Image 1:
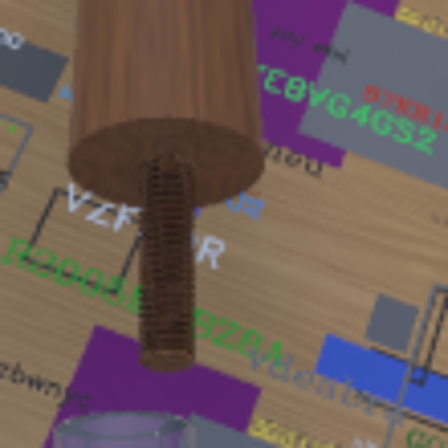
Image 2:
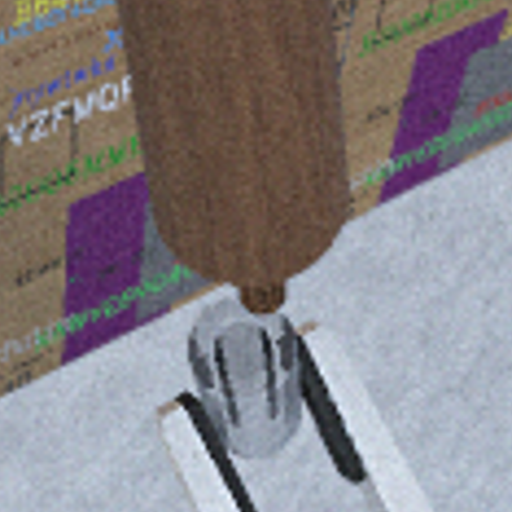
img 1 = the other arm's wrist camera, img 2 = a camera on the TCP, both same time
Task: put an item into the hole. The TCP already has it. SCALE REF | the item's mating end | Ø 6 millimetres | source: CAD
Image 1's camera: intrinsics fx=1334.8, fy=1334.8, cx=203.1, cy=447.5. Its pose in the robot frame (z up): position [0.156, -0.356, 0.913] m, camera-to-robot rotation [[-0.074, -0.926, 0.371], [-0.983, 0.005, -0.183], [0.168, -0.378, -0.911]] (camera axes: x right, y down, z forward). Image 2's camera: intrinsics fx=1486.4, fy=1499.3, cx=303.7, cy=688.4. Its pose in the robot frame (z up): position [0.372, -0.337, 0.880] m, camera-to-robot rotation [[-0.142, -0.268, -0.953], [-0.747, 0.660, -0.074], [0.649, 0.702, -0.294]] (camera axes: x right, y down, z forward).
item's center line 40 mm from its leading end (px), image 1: (165, 21)

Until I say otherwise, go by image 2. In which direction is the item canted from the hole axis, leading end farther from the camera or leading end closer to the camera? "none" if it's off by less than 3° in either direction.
closer

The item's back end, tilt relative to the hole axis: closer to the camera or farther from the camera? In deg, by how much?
farther, 4°

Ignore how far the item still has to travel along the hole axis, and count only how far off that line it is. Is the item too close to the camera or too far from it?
Too far
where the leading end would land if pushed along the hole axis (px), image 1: (170, 428)
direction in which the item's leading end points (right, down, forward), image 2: [0.04, 0.21, 0.98]
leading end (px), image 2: (262, 293)
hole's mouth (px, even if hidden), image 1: (123, 426)
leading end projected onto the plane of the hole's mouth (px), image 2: (265, 315)
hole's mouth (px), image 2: (242, 347)

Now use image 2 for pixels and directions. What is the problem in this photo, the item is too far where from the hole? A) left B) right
B
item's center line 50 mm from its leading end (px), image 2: (227, 23)
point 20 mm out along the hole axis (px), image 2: (230, 281)
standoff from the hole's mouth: 7 mm
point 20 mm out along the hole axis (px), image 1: (117, 236)
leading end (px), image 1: (167, 363)

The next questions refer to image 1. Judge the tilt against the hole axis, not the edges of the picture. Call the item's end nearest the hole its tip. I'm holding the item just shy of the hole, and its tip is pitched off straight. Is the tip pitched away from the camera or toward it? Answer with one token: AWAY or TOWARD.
TOWARD

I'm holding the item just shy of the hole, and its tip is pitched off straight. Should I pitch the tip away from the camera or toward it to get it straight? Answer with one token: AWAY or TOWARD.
AWAY
